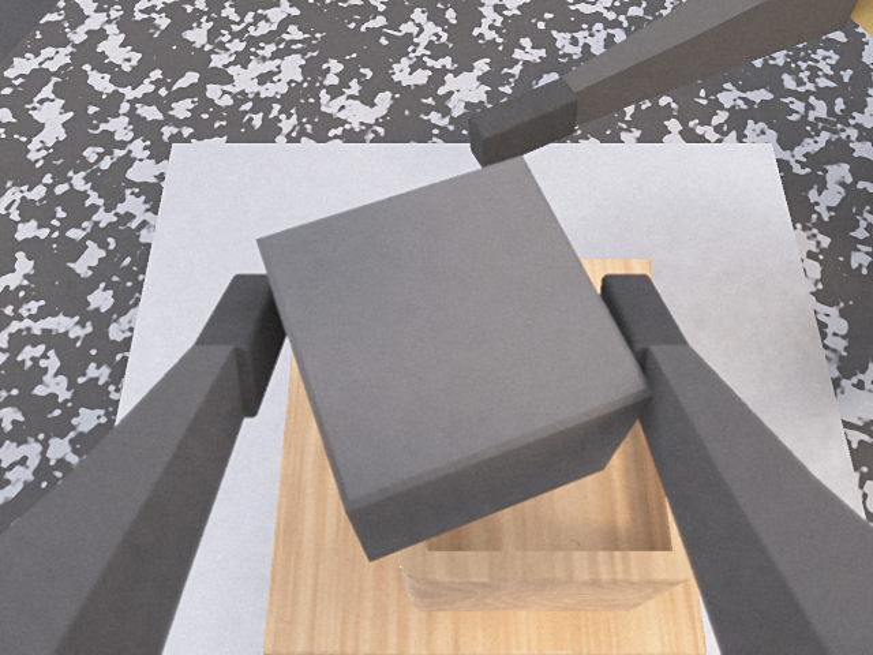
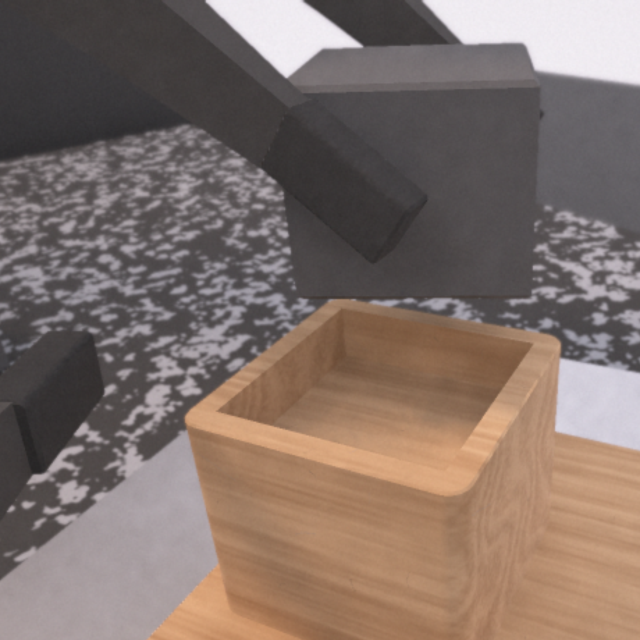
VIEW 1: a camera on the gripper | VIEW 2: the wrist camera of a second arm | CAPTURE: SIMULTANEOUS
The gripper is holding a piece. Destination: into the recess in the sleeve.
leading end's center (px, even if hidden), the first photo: (443, 405)
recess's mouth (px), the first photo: (542, 433)
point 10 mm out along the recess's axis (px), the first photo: (548, 414)
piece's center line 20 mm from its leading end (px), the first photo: (444, 356)
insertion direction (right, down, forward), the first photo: [0.00, 0.46, 0.89]
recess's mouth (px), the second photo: (384, 375)
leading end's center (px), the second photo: (420, 256)
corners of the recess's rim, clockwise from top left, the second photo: (215, 411), (341, 308), (534, 343), (445, 471)
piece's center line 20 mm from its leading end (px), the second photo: (416, 149)
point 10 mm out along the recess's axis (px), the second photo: (380, 326)
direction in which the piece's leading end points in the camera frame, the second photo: [0.04, 0.86, 0.51]
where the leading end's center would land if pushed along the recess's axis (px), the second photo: (423, 330)
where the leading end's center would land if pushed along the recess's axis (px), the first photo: (443, 436)

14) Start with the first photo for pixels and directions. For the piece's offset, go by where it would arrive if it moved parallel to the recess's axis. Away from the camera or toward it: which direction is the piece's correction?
Away from the camera.

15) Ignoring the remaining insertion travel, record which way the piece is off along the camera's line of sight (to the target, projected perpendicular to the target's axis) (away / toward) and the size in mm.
Toward, 4.4 mm

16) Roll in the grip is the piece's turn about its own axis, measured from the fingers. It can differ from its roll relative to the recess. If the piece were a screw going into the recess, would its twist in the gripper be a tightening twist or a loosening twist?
It would be a loosening twist of 21 degrees.

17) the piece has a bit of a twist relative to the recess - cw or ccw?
ccw
